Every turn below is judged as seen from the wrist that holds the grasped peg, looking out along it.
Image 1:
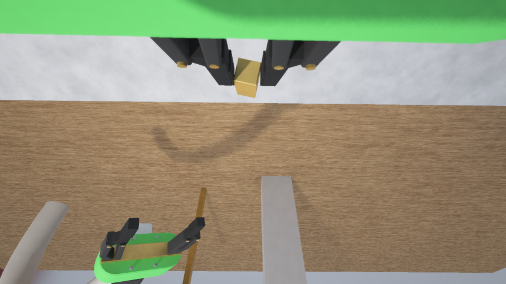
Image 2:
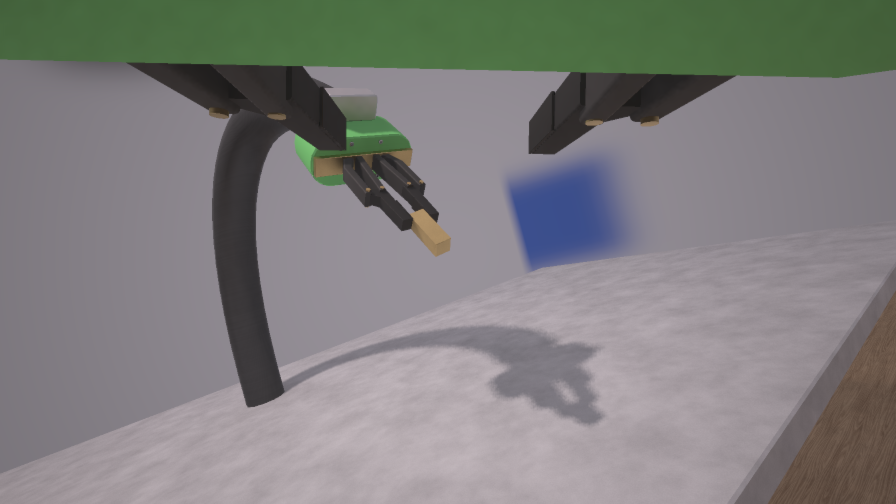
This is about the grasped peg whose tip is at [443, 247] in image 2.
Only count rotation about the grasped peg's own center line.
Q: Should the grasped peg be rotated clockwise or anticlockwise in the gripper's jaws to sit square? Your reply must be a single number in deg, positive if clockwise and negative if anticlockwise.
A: -11.6
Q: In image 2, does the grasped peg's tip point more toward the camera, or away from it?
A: toward
